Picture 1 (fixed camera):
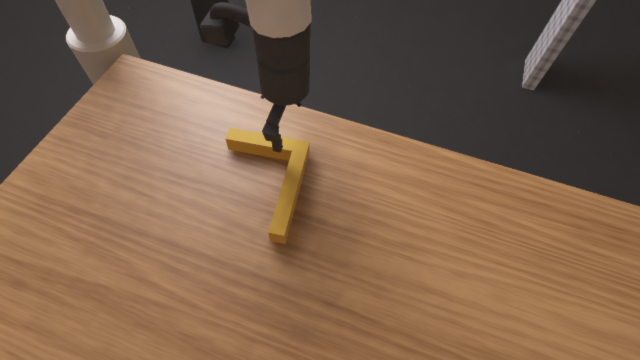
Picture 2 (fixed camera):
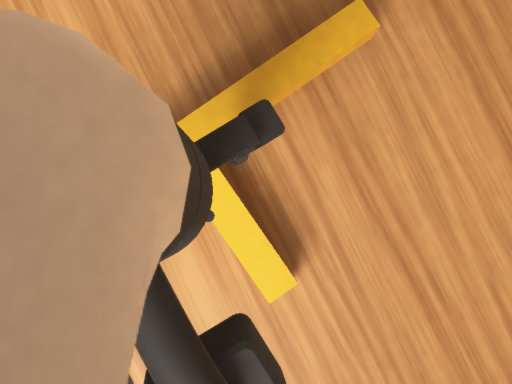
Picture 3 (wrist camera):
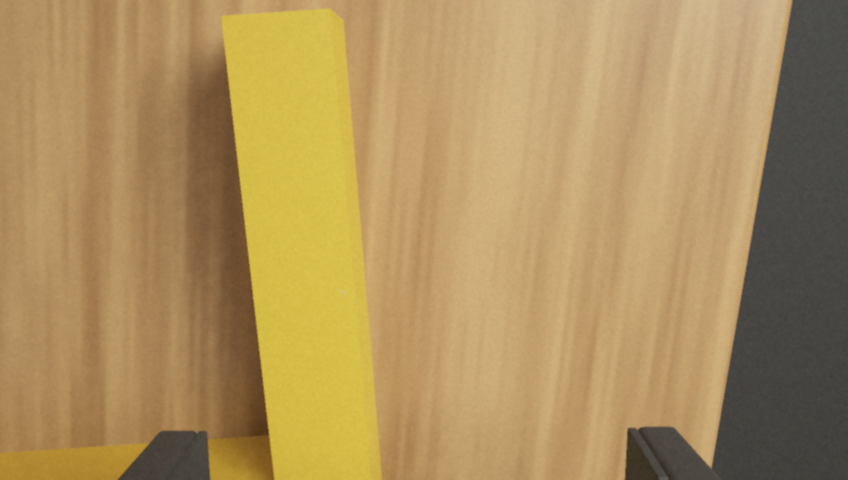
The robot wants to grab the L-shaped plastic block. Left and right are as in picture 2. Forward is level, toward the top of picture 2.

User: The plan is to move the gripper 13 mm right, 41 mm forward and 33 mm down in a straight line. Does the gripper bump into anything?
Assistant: Yes
